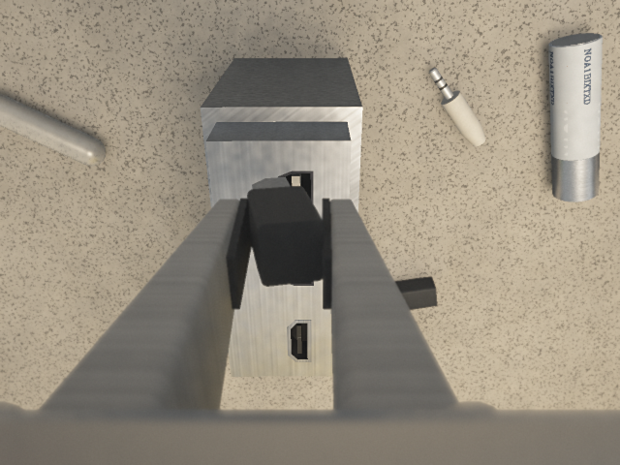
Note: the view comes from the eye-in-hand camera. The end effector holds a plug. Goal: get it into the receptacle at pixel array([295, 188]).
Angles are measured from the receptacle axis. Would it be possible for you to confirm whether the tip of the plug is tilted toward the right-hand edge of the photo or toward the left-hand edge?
It is tilted toward the left-hand edge.
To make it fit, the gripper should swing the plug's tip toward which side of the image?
Right
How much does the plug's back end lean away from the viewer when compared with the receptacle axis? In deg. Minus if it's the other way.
-7
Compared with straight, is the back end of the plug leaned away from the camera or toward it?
Toward the camera
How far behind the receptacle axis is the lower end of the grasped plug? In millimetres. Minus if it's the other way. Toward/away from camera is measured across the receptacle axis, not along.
-8.3
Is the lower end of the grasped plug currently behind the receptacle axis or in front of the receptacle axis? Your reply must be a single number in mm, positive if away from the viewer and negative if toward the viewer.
-8.3
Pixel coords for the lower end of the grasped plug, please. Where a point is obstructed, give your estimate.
(269, 195)
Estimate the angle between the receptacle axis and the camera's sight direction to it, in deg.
24
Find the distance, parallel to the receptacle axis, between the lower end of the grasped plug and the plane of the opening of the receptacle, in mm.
24.3 mm
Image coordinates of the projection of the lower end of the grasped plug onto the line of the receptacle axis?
(292, 232)
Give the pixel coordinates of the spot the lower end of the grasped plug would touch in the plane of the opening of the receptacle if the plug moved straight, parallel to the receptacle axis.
(276, 156)
